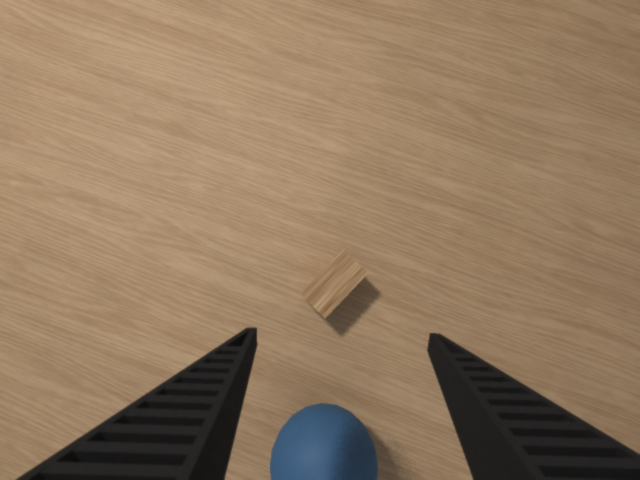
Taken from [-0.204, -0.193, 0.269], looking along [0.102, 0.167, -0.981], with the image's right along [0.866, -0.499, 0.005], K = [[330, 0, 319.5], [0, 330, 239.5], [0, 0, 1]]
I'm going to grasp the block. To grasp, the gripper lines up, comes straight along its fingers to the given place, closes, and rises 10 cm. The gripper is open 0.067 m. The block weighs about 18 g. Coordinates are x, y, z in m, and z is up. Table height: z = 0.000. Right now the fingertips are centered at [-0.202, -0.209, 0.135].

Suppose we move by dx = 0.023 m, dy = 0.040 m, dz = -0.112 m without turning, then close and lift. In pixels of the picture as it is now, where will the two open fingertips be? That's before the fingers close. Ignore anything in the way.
[286, 258] and [375, 261]

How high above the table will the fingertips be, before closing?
0.023 m

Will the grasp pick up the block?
No

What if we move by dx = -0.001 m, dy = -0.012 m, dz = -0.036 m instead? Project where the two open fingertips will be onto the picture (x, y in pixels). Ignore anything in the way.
[280, 353] and [417, 357]

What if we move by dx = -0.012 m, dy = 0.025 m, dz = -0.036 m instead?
[225, 297] and [357, 301]
